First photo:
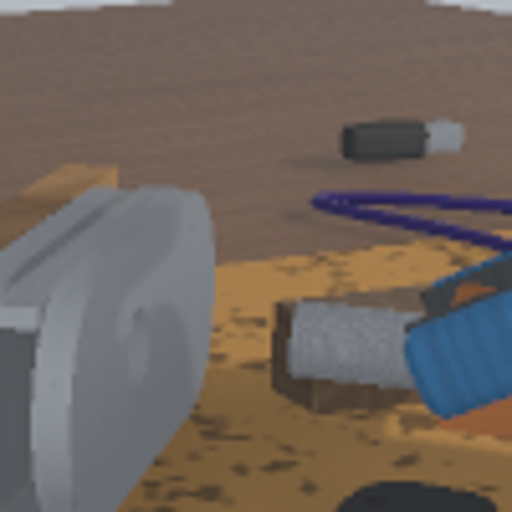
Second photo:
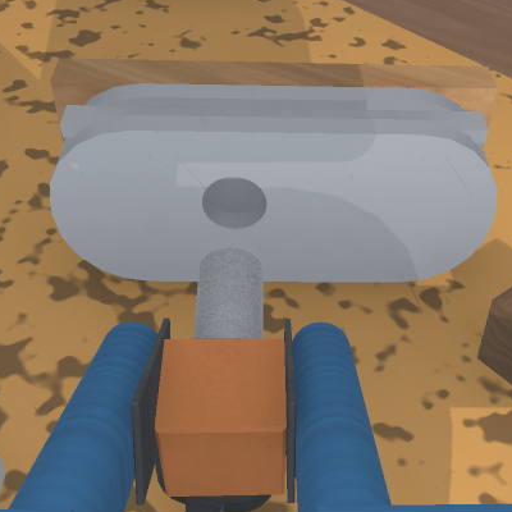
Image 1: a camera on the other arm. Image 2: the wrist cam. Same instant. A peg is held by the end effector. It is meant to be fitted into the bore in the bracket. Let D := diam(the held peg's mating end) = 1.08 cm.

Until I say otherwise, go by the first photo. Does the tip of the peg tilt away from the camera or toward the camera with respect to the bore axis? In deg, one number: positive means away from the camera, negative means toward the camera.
-1.3
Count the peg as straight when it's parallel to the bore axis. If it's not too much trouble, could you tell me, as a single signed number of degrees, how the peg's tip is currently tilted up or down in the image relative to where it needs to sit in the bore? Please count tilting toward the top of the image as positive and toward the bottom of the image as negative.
+2.4°
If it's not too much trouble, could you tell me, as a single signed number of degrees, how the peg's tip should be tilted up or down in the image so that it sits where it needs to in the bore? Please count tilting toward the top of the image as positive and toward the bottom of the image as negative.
-2.4°
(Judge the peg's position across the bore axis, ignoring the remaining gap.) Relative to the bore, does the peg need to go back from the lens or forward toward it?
Back from the lens, 0.6 mm.
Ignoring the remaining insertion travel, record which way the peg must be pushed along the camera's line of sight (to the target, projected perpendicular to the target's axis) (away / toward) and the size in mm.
Away, 0.6 mm
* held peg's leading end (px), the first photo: (296, 337)
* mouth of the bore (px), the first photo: (137, 349)
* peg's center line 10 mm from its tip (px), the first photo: (364, 345)
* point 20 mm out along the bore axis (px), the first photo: (271, 359)
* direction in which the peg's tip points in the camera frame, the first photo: [-0.98, -0.12, 0.15]
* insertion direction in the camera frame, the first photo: [-0.98, -0.08, 0.18]
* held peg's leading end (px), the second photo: (230, 271)
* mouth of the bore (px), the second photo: (234, 203)
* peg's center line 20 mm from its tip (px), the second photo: (227, 363)
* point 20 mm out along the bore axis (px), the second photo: (230, 272)
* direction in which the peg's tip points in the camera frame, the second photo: [-0.04, -0.72, 0.69]
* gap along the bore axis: 0.0234 m
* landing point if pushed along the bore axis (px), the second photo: (235, 189)
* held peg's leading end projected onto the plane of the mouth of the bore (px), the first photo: (138, 326)
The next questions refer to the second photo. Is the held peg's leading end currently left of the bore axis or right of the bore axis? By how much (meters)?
0.0001 m right
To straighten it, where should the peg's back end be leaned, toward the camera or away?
It should be leaned toward the camera.
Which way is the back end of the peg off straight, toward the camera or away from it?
Away from the camera, by 2.7°.
